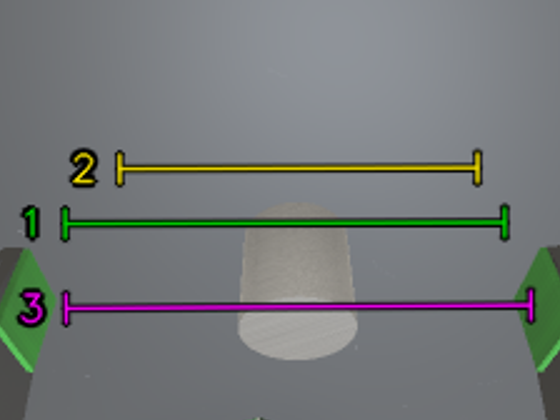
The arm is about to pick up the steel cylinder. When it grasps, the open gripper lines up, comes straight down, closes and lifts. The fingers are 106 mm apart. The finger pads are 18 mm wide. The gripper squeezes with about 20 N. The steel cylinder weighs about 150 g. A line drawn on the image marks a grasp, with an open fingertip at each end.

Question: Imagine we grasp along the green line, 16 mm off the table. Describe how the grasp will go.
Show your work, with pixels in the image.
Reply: Open fingertips: [65, 223] and [504, 222]
Way in: clear.
The fingers overlap it by 14 mm from their tips.
They meet a corner or a slope.
That's too steep for friction to hold.
Answer: It slips out as the fingers close.
